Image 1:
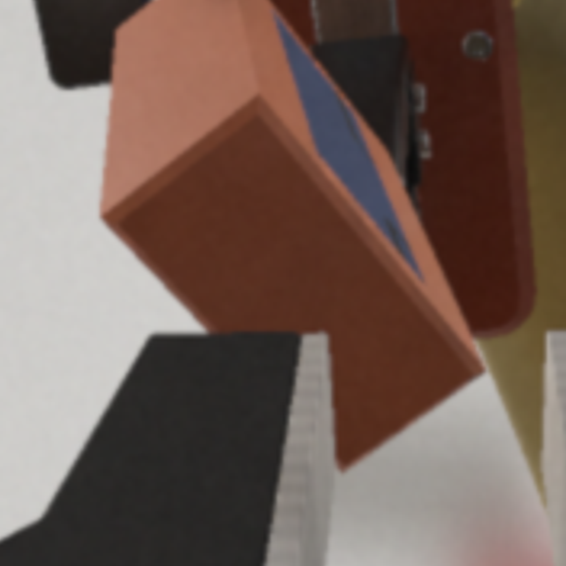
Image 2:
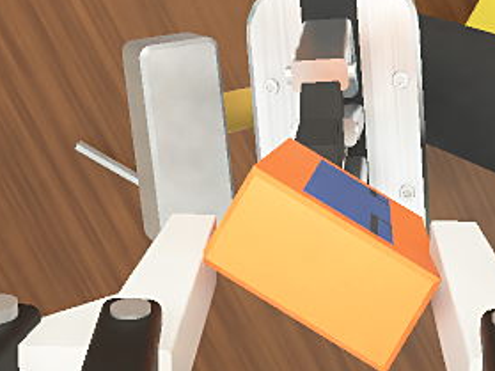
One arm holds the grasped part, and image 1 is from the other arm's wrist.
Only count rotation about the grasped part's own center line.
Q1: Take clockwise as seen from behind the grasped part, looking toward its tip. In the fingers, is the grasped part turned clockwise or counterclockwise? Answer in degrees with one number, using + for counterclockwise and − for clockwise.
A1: -29

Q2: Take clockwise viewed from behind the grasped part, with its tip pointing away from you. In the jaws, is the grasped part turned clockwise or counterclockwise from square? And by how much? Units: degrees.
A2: Clockwise, 29°

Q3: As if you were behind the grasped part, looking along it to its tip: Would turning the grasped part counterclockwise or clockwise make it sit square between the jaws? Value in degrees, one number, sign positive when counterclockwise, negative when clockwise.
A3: +29
